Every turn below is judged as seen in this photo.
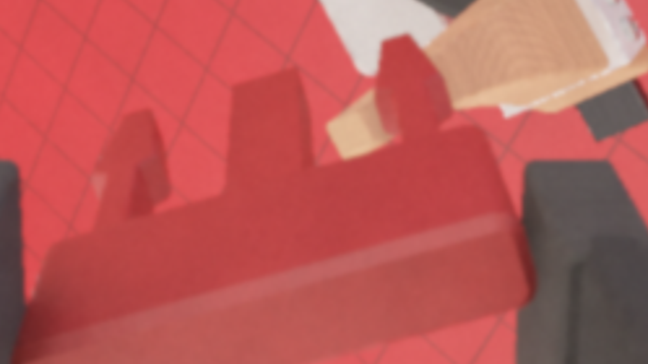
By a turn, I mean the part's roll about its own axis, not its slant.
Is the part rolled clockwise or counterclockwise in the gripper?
counterclockwise
